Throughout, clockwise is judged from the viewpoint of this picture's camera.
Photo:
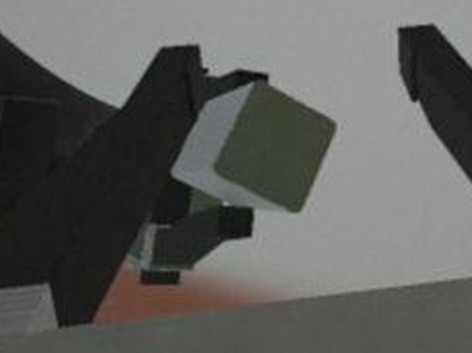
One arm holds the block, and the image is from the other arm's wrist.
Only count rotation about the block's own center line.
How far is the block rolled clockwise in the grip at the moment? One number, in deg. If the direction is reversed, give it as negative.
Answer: 20
